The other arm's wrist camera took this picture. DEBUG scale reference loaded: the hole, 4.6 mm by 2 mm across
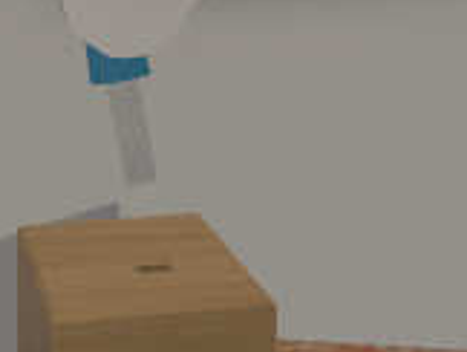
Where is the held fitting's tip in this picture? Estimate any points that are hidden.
(141, 181)
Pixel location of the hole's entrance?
(153, 267)
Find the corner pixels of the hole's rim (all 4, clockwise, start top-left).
(135, 265), (167, 263), (171, 269), (139, 272)
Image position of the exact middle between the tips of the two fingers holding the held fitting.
(88, 39)
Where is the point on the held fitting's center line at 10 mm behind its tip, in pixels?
(127, 113)
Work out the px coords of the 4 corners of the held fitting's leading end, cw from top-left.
(126, 181), (156, 176), (156, 181), (126, 186)
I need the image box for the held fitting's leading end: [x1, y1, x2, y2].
[126, 176, 156, 186]
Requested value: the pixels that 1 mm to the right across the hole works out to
7.3
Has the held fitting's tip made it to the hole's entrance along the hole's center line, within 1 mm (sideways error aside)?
no
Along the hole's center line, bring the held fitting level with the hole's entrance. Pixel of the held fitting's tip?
(142, 249)
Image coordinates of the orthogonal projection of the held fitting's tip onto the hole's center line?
(152, 196)
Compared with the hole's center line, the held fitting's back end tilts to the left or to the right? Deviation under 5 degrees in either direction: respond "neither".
left
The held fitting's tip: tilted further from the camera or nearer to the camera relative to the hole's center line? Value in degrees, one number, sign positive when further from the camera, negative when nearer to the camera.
3
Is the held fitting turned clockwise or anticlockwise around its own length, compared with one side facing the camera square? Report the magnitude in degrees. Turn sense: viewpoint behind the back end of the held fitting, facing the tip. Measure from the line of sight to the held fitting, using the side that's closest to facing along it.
Hard to tell from this view: somewhere between 40 degrees clockwise and 4 degrees anticlockwise. I'd look again from closer, or from another side.
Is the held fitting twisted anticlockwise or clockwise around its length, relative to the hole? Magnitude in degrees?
Hard to tell from this view: somewhere between 27 degrees clockwise and 18 degrees anticlockwise. I'd look again from closer, or from another side.
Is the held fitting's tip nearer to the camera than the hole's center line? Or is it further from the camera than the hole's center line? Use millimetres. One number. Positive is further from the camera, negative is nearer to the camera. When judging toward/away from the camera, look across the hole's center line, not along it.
5.7
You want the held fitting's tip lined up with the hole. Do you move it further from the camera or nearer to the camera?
nearer
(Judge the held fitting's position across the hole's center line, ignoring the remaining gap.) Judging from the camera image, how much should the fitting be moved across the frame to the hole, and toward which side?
1.5 mm toward the right
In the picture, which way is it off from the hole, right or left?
left
